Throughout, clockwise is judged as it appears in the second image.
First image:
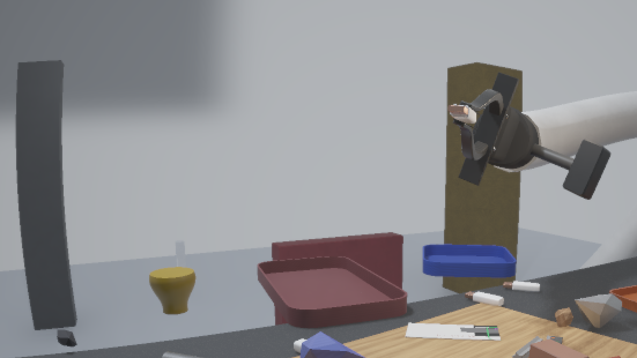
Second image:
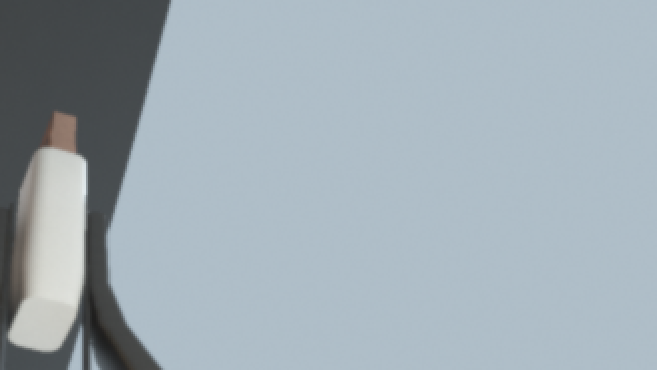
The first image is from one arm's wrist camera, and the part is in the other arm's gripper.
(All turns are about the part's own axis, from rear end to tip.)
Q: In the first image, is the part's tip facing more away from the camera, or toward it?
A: toward
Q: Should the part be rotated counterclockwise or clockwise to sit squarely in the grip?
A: counterclockwise
